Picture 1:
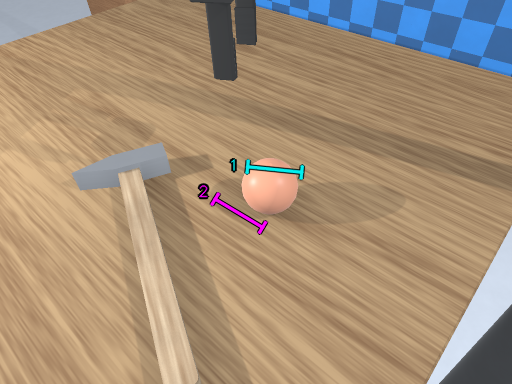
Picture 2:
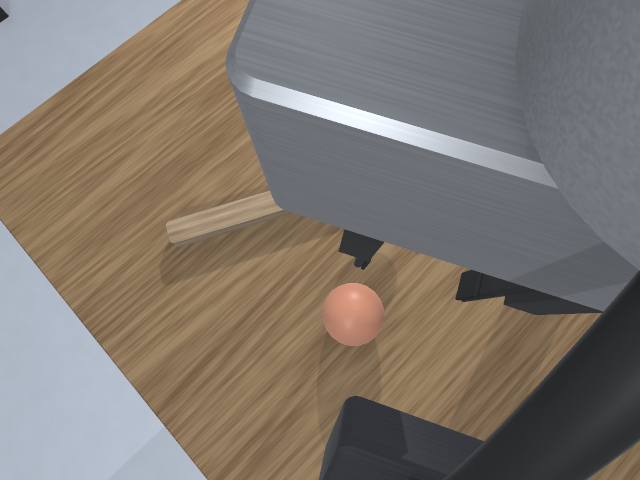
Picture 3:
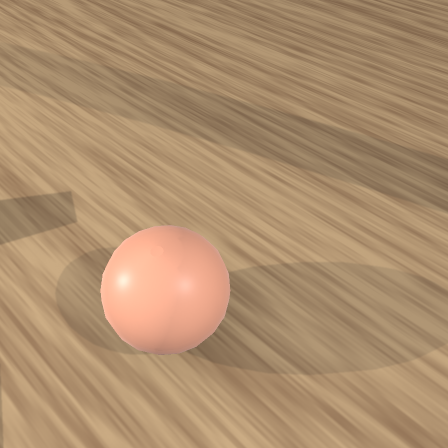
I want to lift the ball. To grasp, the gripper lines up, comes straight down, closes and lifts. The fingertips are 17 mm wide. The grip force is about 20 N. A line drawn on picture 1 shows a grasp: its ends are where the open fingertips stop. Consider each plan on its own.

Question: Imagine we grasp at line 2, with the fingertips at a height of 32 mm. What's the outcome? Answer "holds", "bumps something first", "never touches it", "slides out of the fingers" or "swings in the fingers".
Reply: never touches it

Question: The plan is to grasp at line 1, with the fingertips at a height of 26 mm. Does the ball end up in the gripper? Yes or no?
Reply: No
